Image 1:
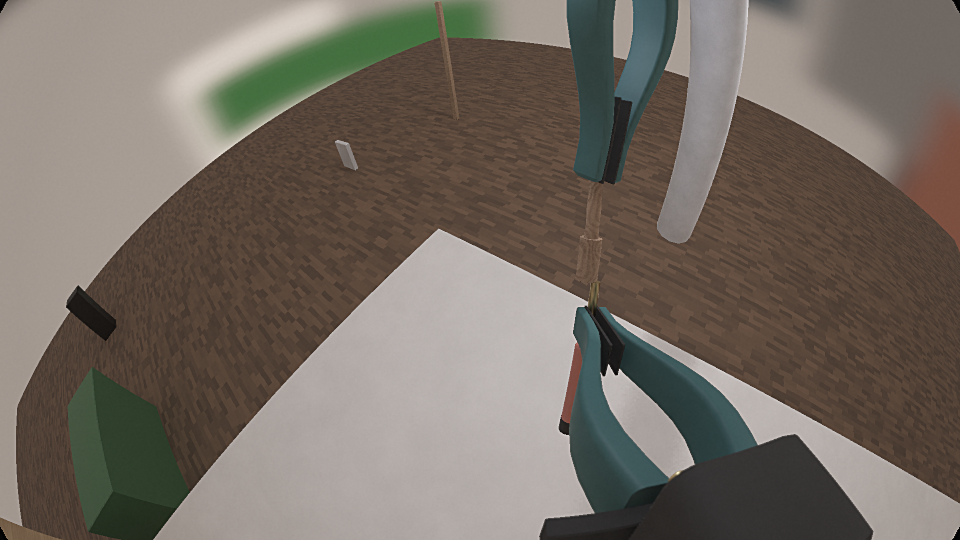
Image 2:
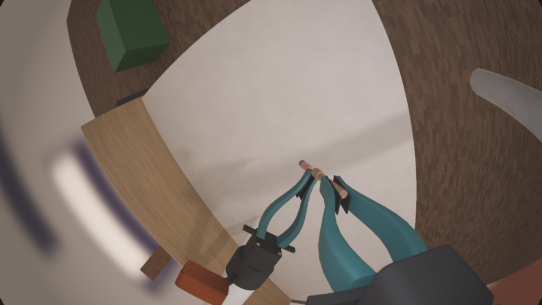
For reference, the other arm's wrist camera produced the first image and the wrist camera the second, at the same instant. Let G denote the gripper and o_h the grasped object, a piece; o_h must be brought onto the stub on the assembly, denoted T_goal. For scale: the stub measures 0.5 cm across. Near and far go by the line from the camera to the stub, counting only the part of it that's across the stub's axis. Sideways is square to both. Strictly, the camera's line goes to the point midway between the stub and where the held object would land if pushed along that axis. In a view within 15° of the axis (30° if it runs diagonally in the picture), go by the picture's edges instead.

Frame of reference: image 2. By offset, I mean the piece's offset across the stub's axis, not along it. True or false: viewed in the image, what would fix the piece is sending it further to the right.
True

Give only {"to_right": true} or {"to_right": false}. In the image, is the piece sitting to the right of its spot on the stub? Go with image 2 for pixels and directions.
{"to_right": false}

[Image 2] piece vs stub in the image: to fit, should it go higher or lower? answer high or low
low

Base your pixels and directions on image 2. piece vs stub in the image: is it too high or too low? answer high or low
high
